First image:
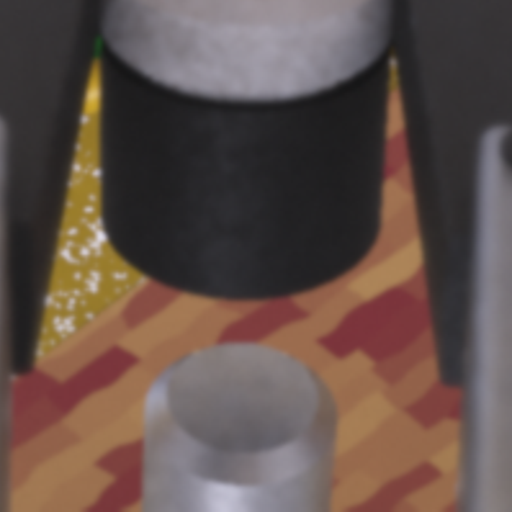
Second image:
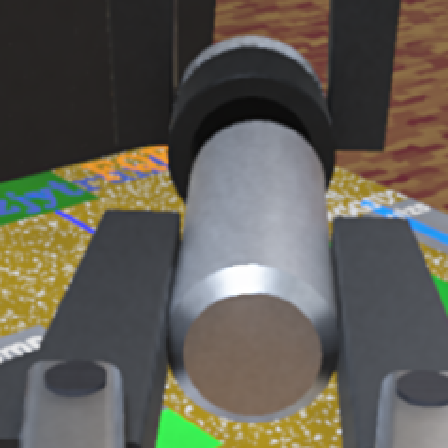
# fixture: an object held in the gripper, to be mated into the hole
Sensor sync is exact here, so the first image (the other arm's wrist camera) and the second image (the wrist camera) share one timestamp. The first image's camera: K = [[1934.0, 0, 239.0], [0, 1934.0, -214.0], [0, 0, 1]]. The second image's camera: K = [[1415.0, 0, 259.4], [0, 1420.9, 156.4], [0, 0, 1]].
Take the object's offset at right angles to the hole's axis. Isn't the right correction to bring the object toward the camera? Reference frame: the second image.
No
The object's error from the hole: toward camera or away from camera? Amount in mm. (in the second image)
Toward camera, 1.9 mm.
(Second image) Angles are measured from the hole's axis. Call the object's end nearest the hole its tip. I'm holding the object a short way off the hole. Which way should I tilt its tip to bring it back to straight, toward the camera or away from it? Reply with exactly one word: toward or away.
away
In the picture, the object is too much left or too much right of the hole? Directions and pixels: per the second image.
Too much right
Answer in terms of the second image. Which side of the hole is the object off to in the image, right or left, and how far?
Right, 0.6 mm
